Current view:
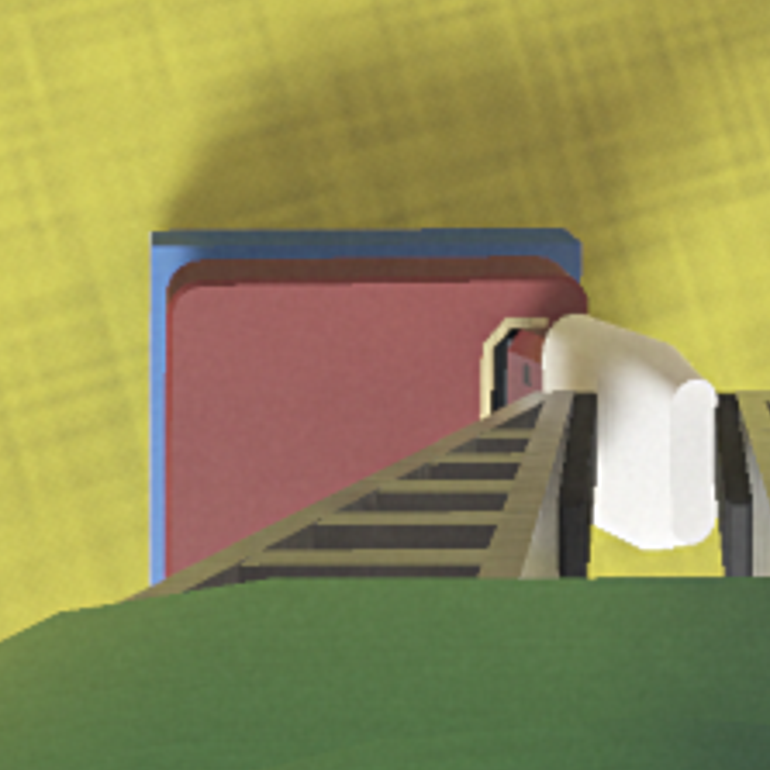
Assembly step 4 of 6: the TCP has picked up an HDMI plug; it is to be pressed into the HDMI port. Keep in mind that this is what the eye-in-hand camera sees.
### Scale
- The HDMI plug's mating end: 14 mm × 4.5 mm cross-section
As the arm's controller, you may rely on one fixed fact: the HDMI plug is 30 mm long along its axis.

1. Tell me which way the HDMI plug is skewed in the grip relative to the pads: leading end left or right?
Left
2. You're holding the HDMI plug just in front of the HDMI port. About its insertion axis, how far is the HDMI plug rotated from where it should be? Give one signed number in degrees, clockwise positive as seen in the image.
-3°
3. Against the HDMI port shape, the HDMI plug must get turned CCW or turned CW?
CW
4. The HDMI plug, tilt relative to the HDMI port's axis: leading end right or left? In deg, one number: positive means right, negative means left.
-20
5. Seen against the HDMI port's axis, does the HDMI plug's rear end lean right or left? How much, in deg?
Right, 20°
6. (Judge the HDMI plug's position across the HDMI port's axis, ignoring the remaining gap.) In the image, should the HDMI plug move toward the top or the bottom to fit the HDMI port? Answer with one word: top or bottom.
bottom
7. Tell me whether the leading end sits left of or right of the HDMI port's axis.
Right
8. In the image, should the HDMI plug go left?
Yes
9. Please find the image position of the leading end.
(524, 391)
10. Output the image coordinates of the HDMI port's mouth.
(513, 392)
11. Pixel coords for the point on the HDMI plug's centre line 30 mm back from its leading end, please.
(693, 462)
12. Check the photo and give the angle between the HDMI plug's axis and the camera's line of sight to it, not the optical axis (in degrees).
35°
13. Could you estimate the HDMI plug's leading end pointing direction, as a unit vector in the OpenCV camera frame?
[-0.58, -0.12, 0.81]
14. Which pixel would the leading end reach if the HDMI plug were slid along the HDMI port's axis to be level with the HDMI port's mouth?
(520, 386)
